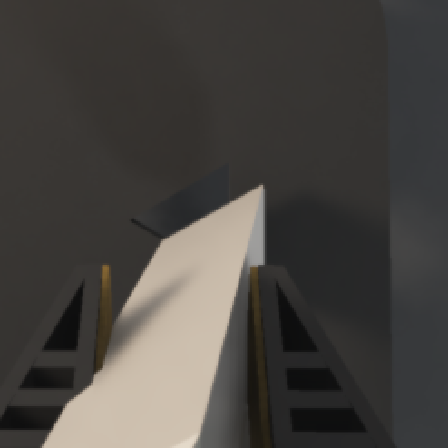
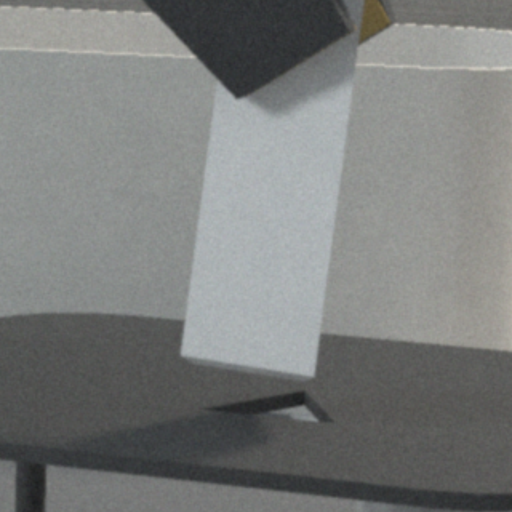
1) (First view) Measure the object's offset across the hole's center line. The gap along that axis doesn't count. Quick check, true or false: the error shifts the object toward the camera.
False

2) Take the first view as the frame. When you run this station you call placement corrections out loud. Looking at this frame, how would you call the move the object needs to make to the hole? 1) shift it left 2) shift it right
1

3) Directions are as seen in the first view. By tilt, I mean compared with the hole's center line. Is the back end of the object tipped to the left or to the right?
left

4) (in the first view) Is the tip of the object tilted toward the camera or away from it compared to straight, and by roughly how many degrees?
Away from the camera, 4°

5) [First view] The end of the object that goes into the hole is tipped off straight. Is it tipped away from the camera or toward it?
away

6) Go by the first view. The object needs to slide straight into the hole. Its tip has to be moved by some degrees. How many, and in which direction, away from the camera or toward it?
4 degrees, toward the camera.
